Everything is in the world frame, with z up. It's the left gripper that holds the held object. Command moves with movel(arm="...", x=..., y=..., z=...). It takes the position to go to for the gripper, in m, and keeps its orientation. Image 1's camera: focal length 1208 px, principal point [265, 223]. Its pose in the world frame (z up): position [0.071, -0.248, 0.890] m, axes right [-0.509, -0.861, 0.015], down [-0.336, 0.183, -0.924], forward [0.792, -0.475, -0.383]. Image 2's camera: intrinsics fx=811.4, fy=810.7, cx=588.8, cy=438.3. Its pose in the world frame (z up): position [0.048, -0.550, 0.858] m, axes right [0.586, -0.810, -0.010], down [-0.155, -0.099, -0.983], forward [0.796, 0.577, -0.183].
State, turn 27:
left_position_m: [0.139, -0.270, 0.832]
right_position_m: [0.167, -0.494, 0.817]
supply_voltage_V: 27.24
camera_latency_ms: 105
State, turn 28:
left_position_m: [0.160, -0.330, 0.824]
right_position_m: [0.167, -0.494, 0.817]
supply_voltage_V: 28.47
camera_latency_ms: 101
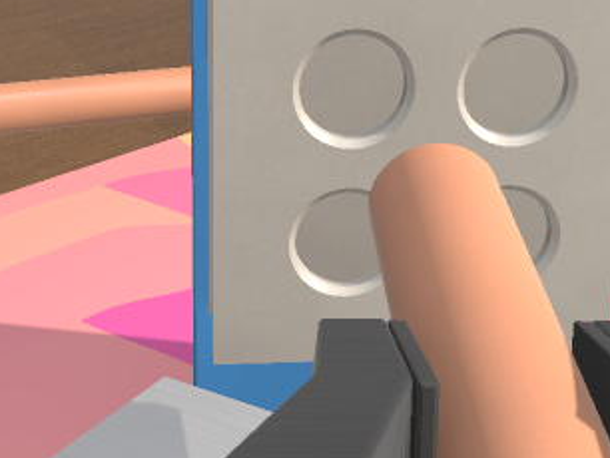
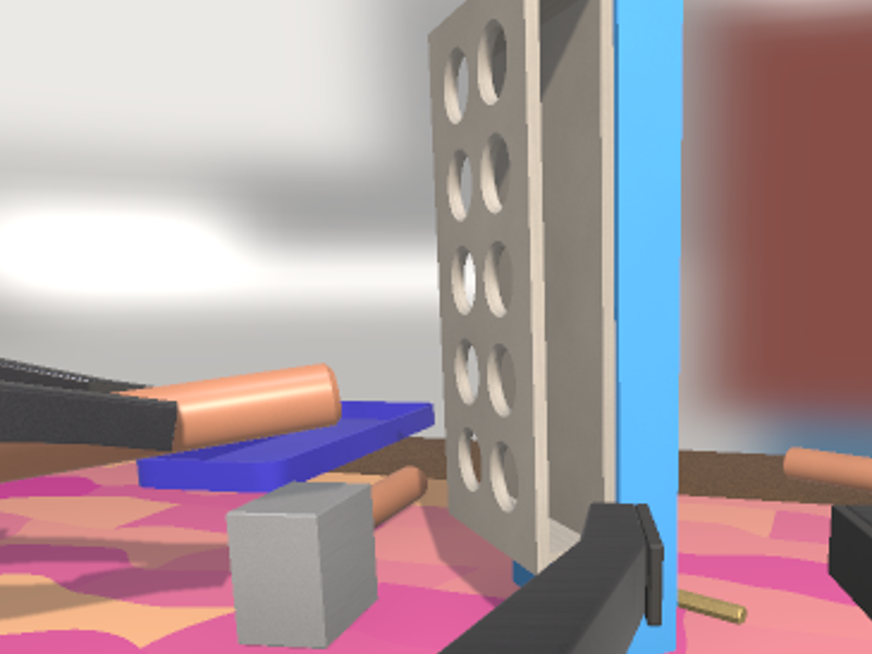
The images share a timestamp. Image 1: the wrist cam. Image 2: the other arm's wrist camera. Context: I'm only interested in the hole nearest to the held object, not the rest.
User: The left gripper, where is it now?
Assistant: [0.160, -0.330, 0.824]

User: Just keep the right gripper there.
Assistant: movel(arm="right", x=0.167, y=-0.494, z=0.817)

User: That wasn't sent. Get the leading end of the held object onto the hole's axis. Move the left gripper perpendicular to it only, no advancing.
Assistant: movel(arm="left", x=0.162, y=-0.326, z=0.828)
